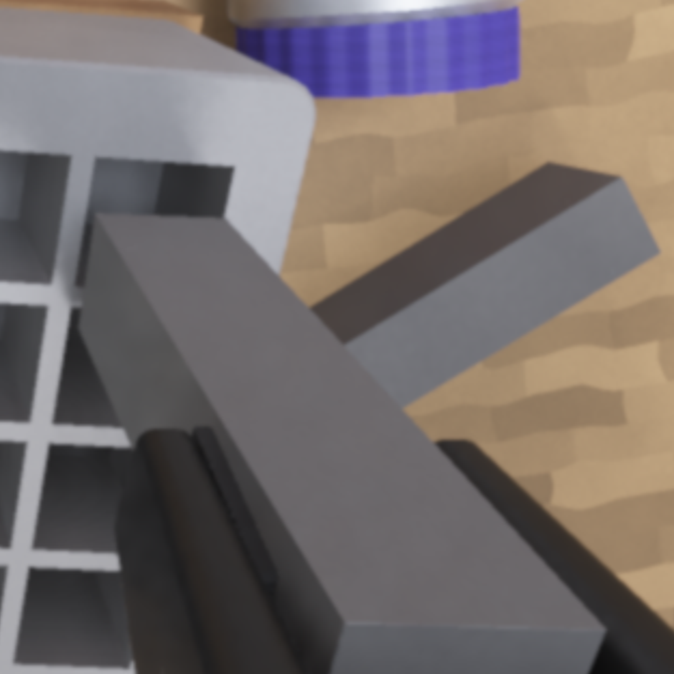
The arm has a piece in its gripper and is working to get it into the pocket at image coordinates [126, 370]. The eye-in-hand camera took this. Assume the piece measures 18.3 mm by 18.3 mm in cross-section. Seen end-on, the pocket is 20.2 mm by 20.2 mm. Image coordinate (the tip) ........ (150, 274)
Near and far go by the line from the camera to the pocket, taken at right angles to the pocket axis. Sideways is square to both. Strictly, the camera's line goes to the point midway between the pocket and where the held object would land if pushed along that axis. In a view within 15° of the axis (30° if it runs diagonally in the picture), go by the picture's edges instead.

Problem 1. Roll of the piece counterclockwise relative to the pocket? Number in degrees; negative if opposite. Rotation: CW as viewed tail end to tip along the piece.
2
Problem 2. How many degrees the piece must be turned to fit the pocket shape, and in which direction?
2° clockwise
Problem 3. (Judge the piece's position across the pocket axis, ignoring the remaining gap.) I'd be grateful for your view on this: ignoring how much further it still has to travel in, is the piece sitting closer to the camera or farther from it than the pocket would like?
closer
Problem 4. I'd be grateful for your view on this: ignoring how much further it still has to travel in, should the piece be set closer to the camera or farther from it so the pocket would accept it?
farther
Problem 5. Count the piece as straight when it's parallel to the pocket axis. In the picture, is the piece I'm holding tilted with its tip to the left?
No
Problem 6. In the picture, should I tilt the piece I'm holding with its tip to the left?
Yes
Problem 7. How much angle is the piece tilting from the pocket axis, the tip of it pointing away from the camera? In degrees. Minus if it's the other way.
-2
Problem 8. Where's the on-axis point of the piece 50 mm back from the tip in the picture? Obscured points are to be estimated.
(327, 546)
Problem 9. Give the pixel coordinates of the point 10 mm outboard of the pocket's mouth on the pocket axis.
(148, 409)
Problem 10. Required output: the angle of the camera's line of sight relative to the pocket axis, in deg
36°
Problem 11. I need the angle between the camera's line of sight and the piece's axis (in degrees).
34°
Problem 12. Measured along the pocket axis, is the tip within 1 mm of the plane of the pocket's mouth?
No
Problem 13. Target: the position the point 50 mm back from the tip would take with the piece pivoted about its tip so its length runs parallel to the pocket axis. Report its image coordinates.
(341, 524)
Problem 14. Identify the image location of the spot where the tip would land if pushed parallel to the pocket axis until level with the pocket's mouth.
(141, 262)
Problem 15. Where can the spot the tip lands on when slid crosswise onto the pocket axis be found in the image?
(134, 384)
